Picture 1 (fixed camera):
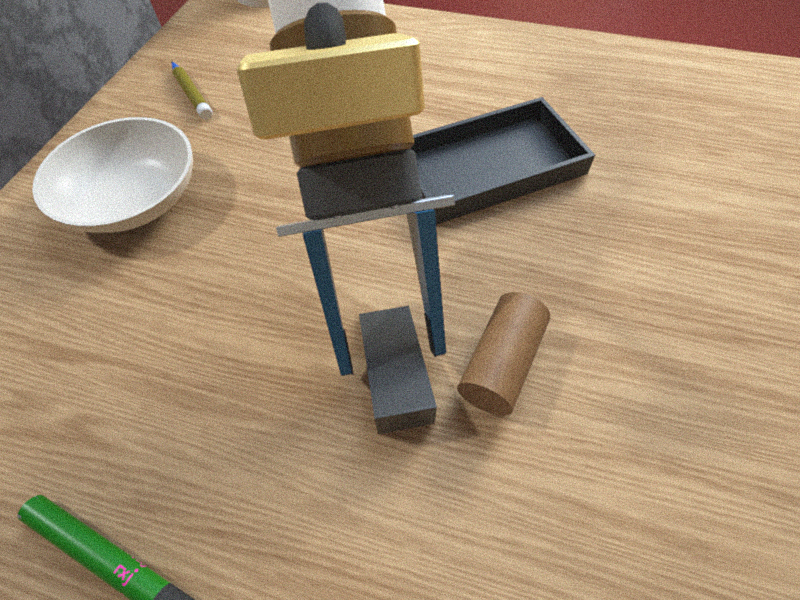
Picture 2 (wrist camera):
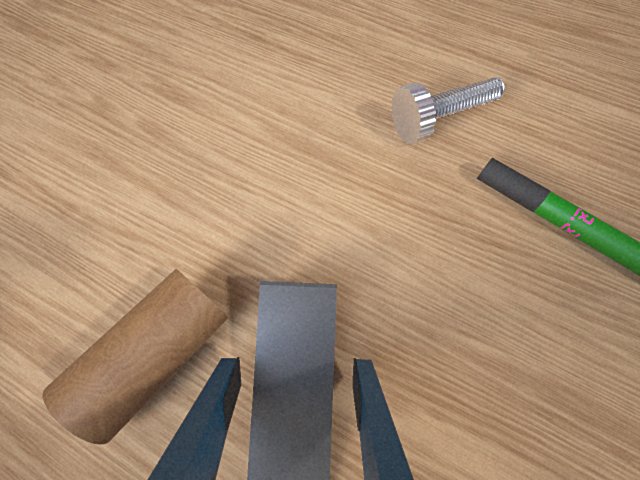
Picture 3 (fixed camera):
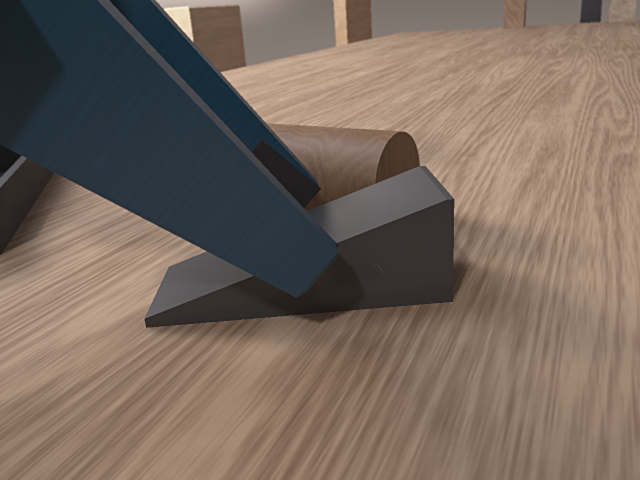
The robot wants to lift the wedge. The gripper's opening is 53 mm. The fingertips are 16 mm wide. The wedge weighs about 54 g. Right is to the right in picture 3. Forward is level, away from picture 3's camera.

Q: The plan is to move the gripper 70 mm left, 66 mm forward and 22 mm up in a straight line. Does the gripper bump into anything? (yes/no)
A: no
